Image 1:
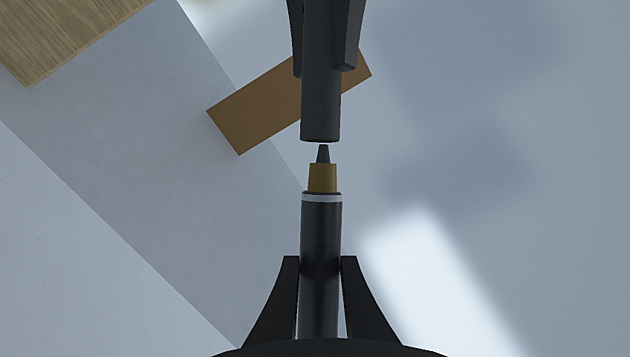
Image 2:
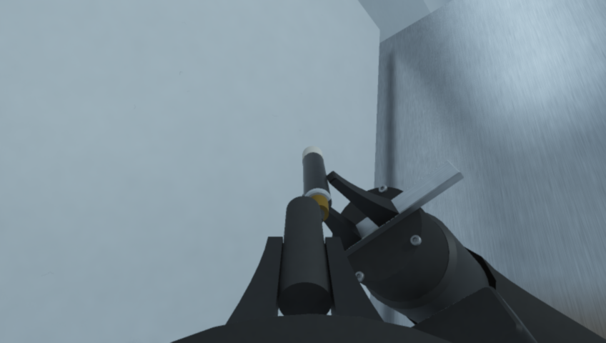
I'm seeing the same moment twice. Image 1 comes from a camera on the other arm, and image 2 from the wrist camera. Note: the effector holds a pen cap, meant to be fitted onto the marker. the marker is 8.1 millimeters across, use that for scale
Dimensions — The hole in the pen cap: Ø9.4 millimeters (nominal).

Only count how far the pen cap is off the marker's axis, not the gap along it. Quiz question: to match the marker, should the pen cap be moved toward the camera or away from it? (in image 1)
Toward it

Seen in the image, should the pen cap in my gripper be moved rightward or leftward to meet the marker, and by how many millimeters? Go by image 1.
Rightward, 1 mm
